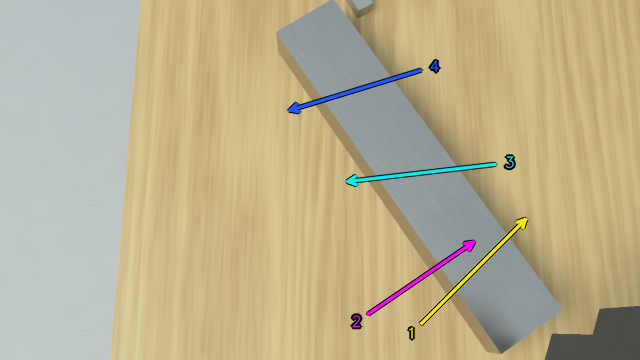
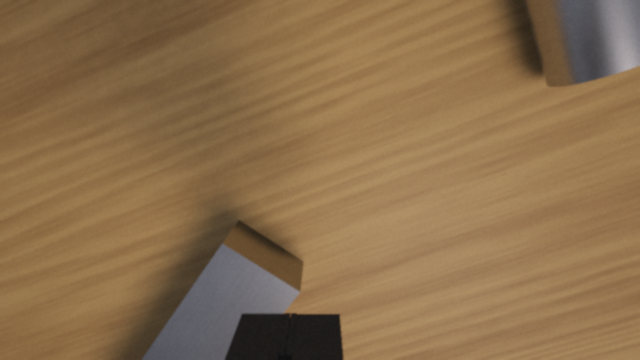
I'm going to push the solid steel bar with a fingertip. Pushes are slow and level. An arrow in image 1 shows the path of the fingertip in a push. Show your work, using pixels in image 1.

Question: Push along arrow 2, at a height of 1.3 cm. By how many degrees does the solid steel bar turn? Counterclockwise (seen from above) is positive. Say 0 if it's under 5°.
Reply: Center of mass: [407, 169]
Path: [368, 313] to [473, 242]
Looking along the push, its line passes 6.0 cm right of the center of mass.
Pushing on the right turns it counterclockwise.
Answer: 20
